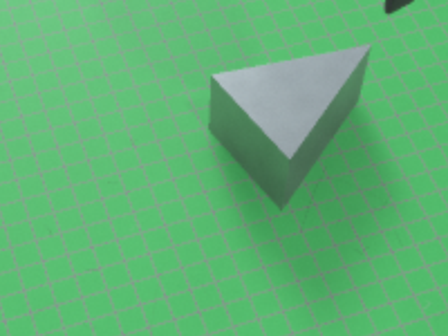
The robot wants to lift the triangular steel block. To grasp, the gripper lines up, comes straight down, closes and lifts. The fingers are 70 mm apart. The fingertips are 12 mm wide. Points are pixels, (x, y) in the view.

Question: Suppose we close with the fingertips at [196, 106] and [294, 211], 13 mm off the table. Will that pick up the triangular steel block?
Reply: Yes.
